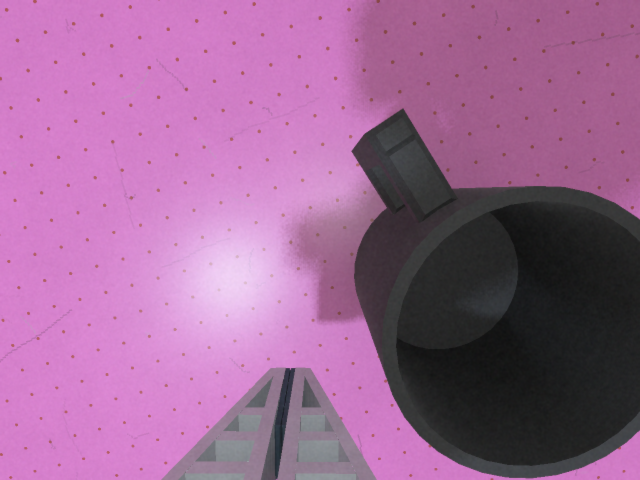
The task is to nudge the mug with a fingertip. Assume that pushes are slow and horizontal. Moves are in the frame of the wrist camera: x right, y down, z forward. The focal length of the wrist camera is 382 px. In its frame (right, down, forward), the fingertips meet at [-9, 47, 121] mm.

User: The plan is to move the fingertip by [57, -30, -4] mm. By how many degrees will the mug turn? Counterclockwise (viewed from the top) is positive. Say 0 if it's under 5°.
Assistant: 0

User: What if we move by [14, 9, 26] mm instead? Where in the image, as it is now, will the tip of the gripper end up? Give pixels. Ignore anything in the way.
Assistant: [333, 387]

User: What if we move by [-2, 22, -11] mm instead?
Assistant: [280, 479]

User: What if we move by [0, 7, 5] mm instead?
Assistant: [292, 403]

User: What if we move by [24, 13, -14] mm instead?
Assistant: [372, 455]
